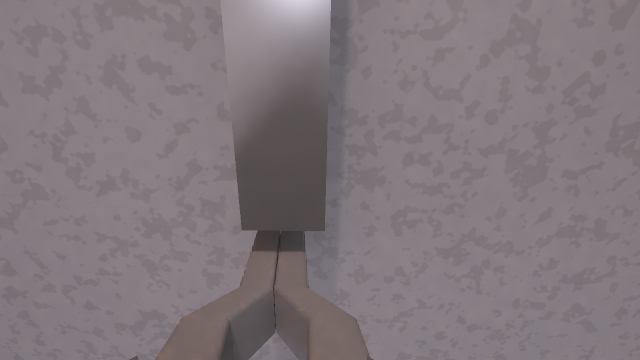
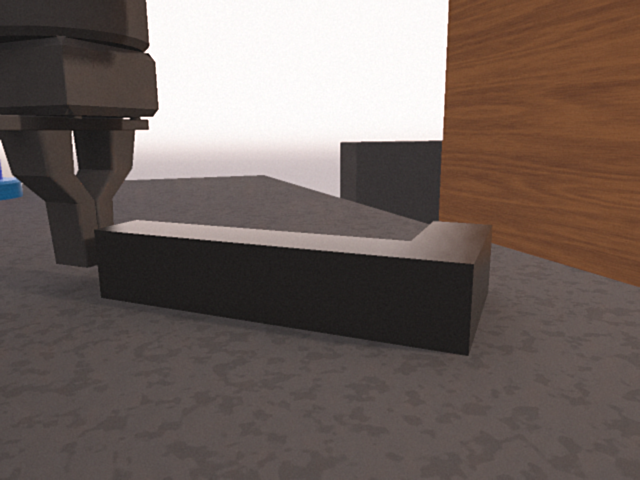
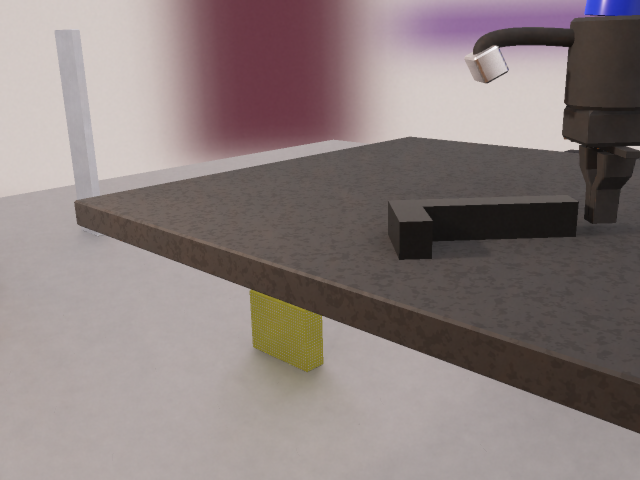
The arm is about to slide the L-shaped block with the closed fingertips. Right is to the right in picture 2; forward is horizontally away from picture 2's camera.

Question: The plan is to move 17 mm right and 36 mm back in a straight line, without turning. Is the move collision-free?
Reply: No.
